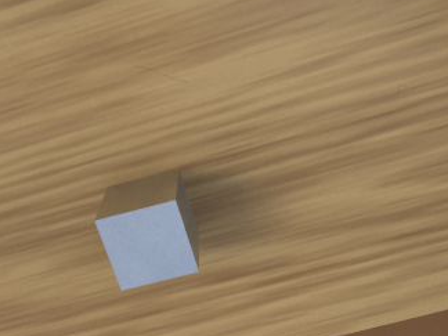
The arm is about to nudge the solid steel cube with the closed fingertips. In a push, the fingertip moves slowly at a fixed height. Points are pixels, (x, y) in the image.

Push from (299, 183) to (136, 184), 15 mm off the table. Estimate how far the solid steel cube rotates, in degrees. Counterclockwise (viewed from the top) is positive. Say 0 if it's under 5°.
58
